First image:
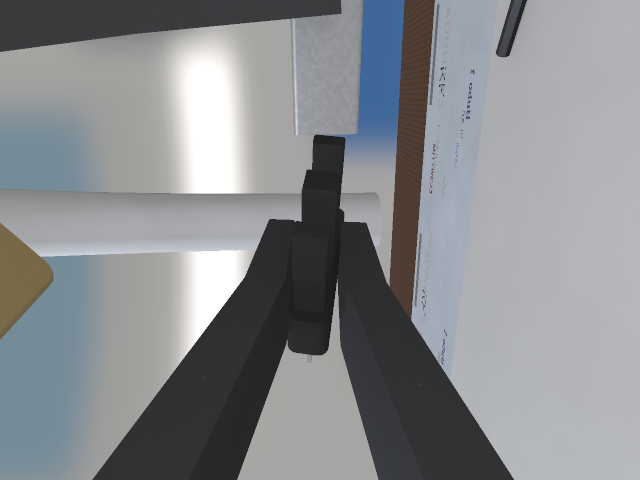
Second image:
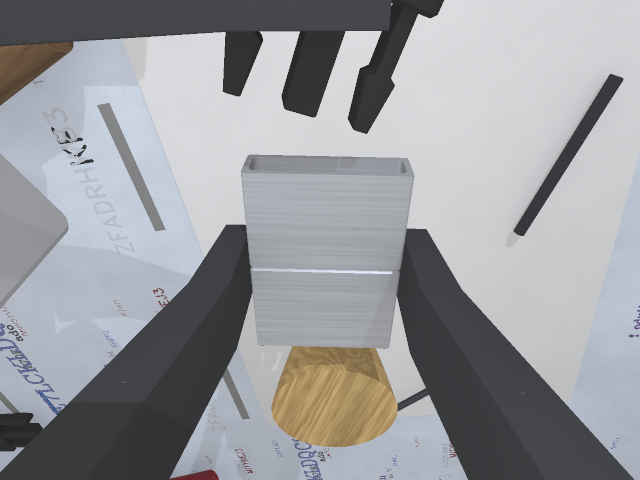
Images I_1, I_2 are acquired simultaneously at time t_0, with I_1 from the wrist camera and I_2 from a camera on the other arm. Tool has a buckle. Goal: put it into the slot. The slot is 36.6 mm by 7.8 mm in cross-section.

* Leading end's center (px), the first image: (321, 180)
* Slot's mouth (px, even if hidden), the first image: (319, 108)
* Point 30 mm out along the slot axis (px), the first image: (320, 234)
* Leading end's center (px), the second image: (297, 108)
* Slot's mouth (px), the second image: (327, 164)
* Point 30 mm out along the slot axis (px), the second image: (330, 23)
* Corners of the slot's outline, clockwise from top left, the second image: (253, 156), (402, 160), (407, 173), (247, 170)
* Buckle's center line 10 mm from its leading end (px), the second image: (312, 62)
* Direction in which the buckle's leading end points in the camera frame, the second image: [-0.33, 0.77, 0.54]
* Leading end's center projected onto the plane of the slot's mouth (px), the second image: (298, 164)
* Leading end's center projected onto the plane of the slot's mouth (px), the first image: (321, 116)

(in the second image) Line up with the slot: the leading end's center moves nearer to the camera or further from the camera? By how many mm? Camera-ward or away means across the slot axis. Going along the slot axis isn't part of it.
Nearer, 0.2 mm

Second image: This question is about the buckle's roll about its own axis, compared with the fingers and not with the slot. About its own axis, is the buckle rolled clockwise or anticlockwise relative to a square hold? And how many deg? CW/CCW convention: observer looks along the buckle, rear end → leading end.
Anticlockwise, 6°

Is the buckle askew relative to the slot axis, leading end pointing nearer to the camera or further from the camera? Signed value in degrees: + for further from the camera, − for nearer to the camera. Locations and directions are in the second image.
1

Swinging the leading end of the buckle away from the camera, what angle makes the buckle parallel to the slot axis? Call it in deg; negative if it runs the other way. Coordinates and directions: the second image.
-1

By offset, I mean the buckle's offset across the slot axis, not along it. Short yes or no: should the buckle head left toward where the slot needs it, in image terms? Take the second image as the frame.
No

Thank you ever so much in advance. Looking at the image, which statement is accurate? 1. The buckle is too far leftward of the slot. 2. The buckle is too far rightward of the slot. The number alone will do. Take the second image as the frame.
1

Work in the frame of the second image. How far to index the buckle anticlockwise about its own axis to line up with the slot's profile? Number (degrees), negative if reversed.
-10

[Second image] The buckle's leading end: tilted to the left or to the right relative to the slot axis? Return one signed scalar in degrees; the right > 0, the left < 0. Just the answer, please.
-18

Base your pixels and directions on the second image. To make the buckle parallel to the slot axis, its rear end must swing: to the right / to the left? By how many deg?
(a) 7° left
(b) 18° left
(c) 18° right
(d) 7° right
b

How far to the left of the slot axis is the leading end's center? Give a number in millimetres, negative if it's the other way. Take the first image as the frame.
-0.3

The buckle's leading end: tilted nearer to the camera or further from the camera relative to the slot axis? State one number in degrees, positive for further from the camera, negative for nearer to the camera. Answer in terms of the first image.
-18

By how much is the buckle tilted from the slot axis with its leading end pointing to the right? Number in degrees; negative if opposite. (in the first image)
2

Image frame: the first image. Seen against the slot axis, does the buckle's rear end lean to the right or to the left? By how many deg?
Left, 2°
